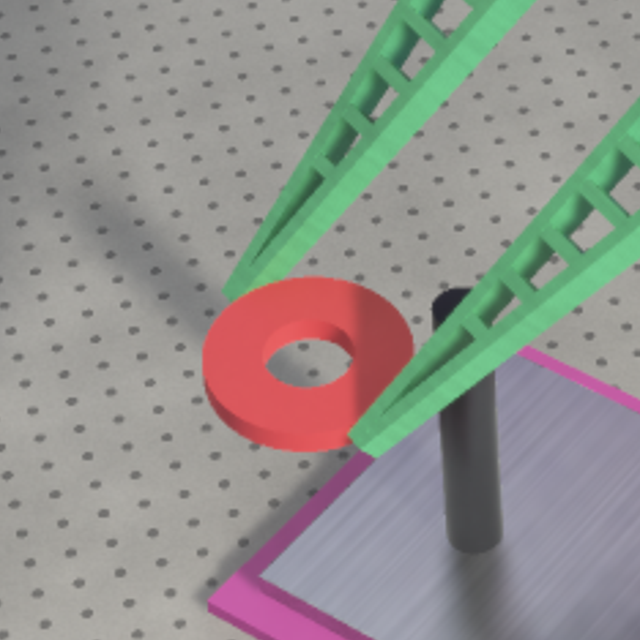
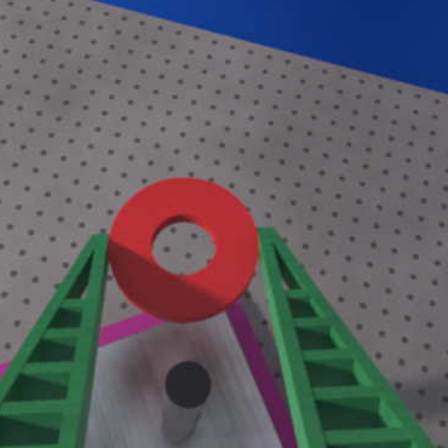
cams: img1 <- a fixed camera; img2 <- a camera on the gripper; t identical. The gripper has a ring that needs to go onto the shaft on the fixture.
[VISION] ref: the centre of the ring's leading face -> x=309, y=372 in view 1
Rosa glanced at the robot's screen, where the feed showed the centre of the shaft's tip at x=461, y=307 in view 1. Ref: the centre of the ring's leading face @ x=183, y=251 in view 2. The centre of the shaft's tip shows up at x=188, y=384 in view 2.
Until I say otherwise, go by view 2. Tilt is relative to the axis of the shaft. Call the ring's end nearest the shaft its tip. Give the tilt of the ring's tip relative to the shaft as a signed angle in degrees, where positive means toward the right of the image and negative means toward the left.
+3°
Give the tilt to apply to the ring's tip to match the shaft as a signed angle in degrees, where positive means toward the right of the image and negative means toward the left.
-3°
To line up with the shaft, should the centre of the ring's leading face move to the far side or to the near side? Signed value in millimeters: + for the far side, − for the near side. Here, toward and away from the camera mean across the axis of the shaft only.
-32.1
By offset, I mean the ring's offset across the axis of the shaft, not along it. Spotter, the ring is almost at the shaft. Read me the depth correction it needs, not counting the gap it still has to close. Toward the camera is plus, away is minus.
+32.1 mm
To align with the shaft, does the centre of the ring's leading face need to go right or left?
Right
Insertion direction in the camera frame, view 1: [0.03, 0.81, 0.59]
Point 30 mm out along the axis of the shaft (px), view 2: x=195, y=353
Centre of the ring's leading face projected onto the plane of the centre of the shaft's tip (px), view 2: x=183, y=255
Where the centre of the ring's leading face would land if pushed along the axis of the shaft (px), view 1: x=310, y=384
